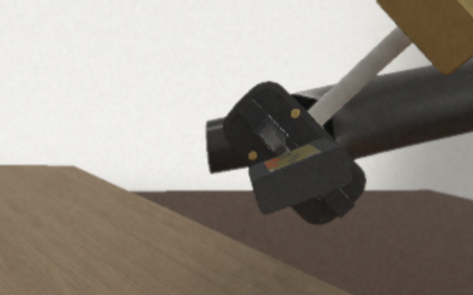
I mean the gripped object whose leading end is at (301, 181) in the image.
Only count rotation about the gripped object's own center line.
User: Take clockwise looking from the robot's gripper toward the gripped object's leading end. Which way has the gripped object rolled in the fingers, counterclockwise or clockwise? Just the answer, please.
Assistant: Counterclockwise
